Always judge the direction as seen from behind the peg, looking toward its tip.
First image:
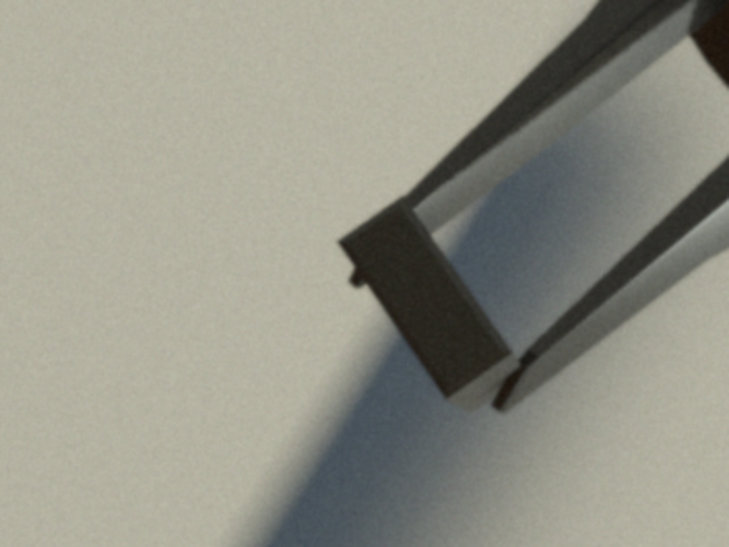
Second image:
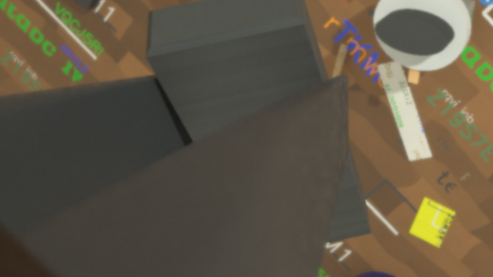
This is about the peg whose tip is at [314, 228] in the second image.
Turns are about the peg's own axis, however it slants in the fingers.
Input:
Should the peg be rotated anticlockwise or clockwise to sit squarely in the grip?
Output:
Clockwise

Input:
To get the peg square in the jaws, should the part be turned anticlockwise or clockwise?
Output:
Clockwise
